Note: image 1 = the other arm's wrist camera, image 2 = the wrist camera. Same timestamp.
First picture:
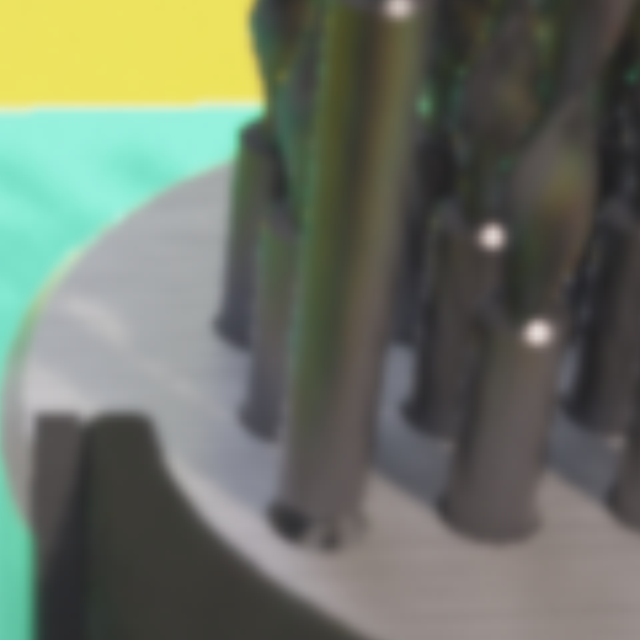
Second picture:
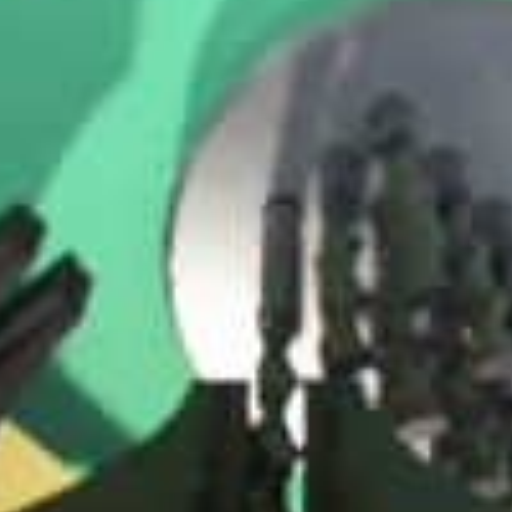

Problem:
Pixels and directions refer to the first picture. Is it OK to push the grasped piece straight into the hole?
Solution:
Yes. It's lined up and straight, so guide it straight in.
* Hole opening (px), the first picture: [318, 518]
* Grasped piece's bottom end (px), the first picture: [320, 497]
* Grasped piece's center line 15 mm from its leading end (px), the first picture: [351, 253]
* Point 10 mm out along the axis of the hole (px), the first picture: [337, 362]
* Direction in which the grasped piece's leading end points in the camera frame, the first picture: [-0.04, 0.80, 0.59]
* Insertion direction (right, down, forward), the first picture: [-0.04, 0.80, 0.60]
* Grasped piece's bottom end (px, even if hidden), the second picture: [283, 219]
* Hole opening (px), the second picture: [283, 215]
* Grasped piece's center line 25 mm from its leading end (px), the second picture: [280, 310]
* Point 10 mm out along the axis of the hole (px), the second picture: [282, 247]
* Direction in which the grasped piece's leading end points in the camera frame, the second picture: [-0.01, -0.52, 0.86]
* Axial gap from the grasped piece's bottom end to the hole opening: 1.4 mm
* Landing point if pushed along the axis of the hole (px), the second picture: [283, 215]
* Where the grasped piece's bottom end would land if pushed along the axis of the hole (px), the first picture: [318, 518]
